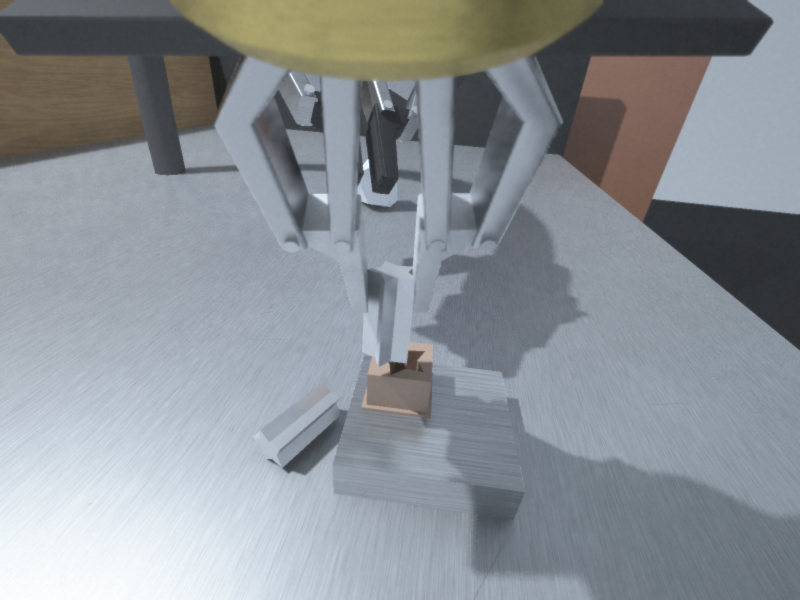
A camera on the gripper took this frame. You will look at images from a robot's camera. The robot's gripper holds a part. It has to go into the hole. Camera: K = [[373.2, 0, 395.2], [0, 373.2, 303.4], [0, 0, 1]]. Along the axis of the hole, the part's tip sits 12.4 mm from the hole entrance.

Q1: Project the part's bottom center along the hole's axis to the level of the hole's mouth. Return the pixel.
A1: (384, 374)
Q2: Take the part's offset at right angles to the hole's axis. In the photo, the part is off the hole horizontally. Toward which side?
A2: The left side
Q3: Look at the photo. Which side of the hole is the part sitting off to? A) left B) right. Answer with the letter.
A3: A
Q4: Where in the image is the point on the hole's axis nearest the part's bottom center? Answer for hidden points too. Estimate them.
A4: (404, 337)
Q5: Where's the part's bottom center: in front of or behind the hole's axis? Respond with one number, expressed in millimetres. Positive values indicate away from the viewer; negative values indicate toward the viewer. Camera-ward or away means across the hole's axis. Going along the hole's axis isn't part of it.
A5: -12
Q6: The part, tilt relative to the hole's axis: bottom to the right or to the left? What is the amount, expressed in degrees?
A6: left, 1°
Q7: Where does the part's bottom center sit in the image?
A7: (386, 353)
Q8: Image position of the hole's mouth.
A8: (402, 358)
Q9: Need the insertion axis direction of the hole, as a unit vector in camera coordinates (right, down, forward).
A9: [-0.06, 0.85, 0.52]
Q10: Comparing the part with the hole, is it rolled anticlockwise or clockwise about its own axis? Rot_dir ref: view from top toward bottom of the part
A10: anticlockwise
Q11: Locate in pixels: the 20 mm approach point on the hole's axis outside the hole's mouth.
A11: (405, 324)
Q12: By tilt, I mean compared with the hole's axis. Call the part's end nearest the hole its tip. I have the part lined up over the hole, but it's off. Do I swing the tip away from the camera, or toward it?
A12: Away from the camera.
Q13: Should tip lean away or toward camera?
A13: away
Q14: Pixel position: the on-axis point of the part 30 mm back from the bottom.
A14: (391, 292)
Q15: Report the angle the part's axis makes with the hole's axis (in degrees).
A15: 3°
